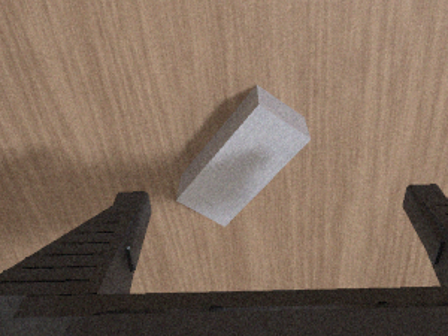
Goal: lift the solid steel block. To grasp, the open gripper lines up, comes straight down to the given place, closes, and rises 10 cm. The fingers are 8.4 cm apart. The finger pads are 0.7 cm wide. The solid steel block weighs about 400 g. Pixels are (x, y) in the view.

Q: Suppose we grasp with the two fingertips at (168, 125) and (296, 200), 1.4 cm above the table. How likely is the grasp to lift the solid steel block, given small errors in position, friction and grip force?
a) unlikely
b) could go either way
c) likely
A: c
